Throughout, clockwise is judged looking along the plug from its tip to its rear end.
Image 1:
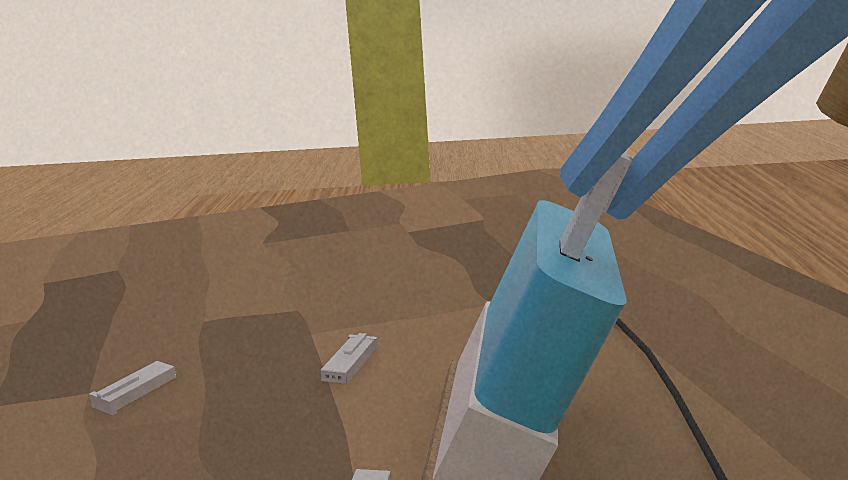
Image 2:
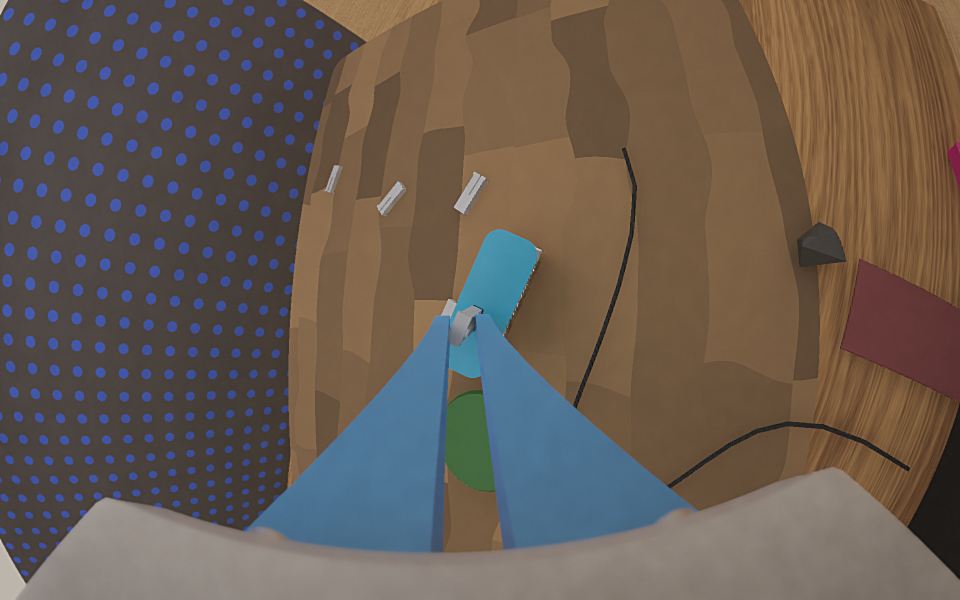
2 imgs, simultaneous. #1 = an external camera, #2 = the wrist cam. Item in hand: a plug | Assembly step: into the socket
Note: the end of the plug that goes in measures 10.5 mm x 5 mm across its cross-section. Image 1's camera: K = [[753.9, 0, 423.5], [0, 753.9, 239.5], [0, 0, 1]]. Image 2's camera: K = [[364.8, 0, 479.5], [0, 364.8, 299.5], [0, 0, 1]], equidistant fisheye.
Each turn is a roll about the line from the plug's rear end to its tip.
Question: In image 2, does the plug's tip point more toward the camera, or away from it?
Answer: Away

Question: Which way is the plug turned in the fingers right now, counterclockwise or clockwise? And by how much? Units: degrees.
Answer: 26° counterclockwise

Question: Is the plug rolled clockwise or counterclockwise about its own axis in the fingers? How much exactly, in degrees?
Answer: 26° counterclockwise
